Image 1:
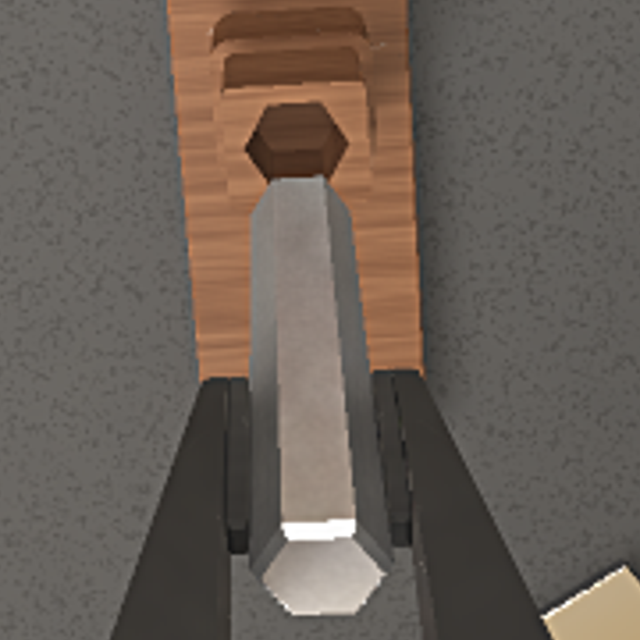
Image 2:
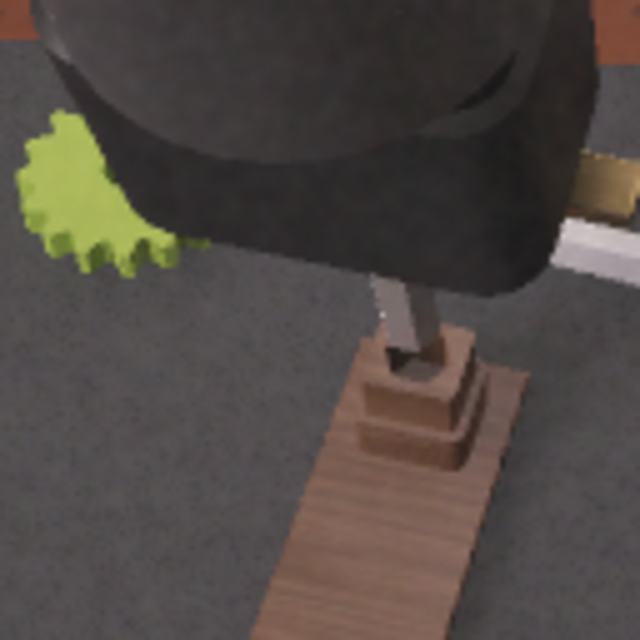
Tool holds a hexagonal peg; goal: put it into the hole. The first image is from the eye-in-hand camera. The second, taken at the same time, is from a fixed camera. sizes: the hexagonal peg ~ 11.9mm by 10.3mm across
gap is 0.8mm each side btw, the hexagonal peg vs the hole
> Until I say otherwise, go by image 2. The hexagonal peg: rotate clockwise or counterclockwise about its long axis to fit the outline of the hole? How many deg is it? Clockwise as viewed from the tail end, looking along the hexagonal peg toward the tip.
0°
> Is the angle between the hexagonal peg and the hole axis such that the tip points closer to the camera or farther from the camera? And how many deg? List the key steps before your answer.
Tip at (412, 327)
10 mm back along its center line: (406, 303)
If it were straight, that would be at (409, 296)
The difference has a component of 7.0 px closer to the camera
At about 4.31 px/mm, that's 7.0 / 4.31 = 1.6 mm
Its tail end leans asin(1.6 / 10) = 9° that way, so its tip points farther from the camera
Answer: Farther, 9°
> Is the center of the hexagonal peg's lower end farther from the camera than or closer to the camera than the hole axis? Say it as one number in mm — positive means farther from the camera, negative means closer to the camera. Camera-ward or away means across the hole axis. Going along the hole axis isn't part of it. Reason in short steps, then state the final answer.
Image 2: tip at (412, 327), hole at (418, 355)
Image 1: tip at (299, 209), hole at (296, 146)
Let g be the gap along the axis, d the offset away from image 2's camera, and s the offset to the right in image 2
s ≈ -0.8 mm
In image 2 it looks 5.5 mm out along the axis: 0.57 g + 0.82 d = 5.5
In image 1 it looks 7.2 mm out along the axis: 0.45 g - 0.84 d - 0.3 s = 7.2
Solving: g = 12.2 mm, d = -1.8 mm
Answer: -1.8
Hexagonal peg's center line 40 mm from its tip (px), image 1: (319, 528)
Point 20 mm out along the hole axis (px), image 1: (302, 229)
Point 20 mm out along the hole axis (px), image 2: (413, 294)
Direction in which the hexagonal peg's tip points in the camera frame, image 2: [0.05, 0.50, 0.86]
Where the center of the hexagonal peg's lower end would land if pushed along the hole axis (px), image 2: (414, 363)
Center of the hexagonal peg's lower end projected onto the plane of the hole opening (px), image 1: (296, 160)
